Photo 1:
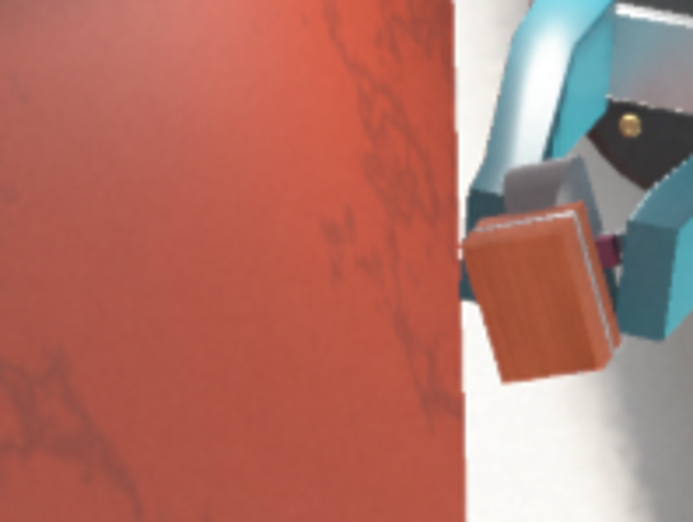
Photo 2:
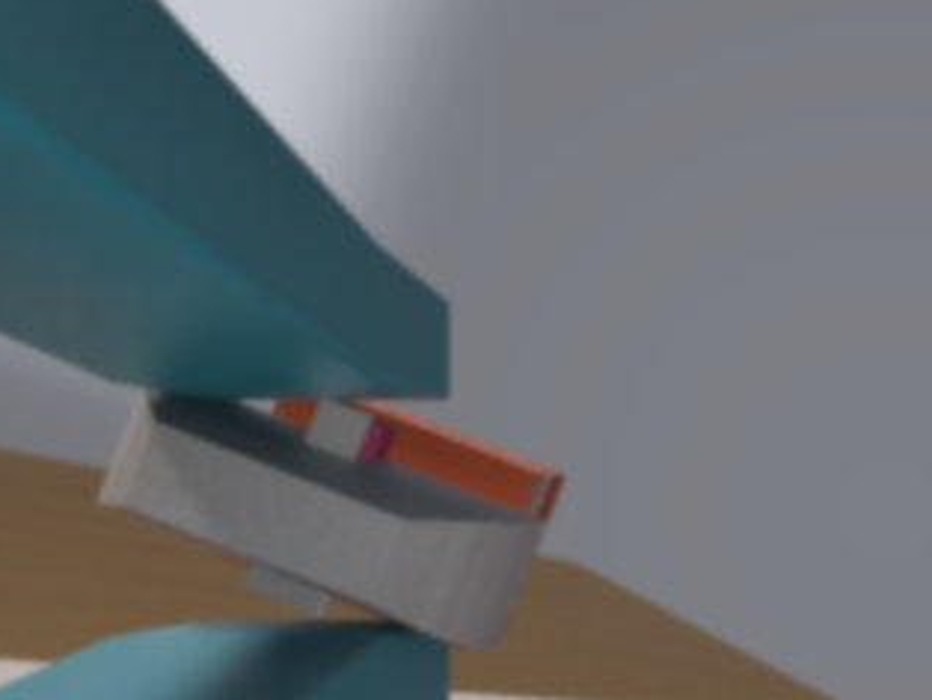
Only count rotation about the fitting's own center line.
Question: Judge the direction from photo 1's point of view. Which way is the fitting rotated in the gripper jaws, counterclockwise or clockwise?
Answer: Counterclockwise
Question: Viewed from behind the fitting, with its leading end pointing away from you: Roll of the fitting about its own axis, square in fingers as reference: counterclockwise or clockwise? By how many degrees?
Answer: 22° clockwise
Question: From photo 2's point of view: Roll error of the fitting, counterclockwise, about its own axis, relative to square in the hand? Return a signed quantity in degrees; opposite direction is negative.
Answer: -22
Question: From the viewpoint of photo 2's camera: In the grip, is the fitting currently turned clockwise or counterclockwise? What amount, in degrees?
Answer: 22° clockwise
